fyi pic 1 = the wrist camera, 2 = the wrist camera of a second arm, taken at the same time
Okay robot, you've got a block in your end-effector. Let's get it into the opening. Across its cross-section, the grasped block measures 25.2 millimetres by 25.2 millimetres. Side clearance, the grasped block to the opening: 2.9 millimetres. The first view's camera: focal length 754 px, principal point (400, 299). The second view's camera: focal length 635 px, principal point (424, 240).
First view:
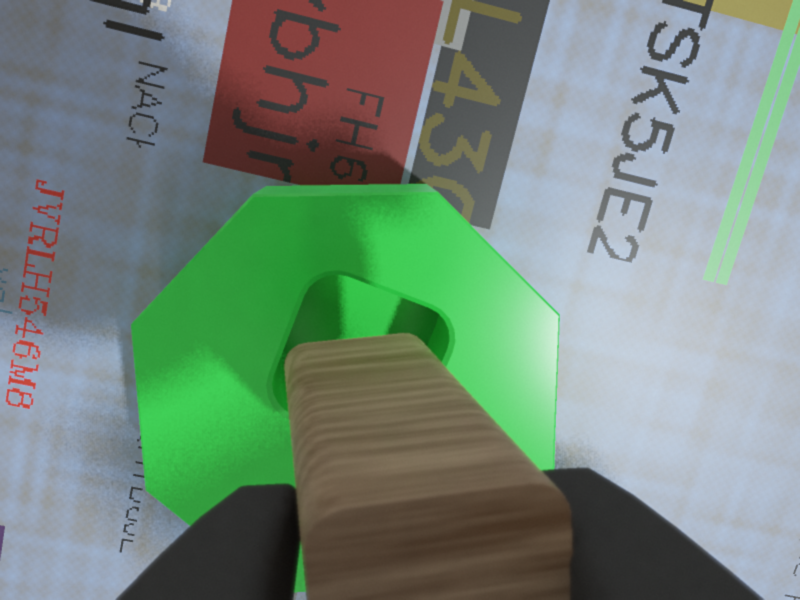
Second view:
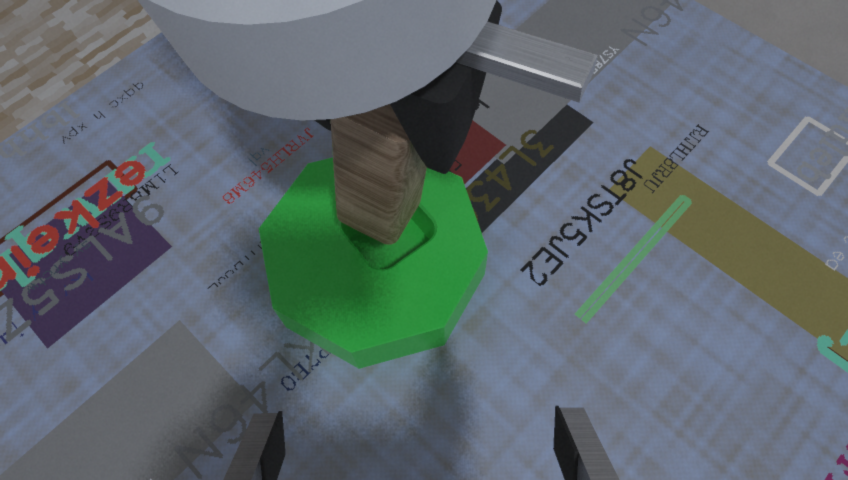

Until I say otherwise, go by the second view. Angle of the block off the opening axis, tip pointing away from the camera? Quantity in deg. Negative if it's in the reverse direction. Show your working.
If it were straight, the block would be seen about 30° from end-on
It's seen about 28° from end-on
Its back end leans 30 - 28 = 2° closer to the camera, so its tip points farther from the camera
So: +2
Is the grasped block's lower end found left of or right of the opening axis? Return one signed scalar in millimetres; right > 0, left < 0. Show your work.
Tip at (379, 206), opening at (387, 224)
Gap along the axis ≈ 18.3 mm
Pushed straight in, it lands at (383, 229)
Its miss has a component of 4.6 px left
Scale that way ≈ 2.5 px/mm
Offset = 4.6 / 2.5 = 1.8 mm
So: -1.8
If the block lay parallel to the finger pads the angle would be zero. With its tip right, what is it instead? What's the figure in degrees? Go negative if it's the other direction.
-10
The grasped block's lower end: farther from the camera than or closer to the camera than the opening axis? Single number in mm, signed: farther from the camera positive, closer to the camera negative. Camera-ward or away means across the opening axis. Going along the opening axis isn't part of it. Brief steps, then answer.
The second view: tip at (379, 206), opening at (387, 224)
The first view: tip at (359, 406), opening at (360, 363)
Let g be the gap along the axis, d the offset away from the second view's camera, and s the offset to the right in the second view
s ≈ -1.8 mm
In the second view it looks 7.2 mm out along the axis: 0.47 g + 0.88 d + 0.01 s = 7.2
In the first view it looks 7.7 mm out along the axis: 0.3 g - 0.73 d - 0.62 s = 7.7
Solving: g = 18.2 mm, d = -1.5 mm
So: -1.5
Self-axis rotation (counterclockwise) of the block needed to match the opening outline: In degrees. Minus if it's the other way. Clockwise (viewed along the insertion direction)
-25
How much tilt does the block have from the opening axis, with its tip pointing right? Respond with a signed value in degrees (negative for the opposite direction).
-7
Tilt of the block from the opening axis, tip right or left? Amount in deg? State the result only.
7° left
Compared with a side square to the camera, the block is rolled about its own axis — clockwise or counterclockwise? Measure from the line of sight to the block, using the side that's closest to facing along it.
Clockwise
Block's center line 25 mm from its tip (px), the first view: (380, 458)
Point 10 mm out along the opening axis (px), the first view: (361, 379)
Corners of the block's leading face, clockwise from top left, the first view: (282, 345), (424, 330), (432, 464), (295, 481)
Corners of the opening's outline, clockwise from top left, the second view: (333, 219), (395, 178), (441, 230), (378, 274)
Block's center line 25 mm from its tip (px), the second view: (381, 171)
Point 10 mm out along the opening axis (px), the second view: (385, 212)
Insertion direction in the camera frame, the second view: [0.03, 0.44, 0.90]
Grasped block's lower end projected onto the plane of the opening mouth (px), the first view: (359, 374)
